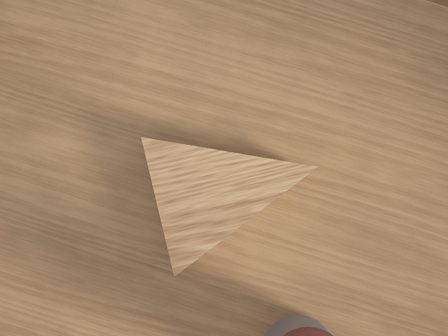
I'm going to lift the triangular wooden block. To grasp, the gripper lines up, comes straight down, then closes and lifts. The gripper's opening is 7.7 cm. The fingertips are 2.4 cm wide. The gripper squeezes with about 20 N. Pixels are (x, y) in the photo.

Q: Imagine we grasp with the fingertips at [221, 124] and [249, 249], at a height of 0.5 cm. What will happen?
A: It's held firmly, and lifts cleanly.
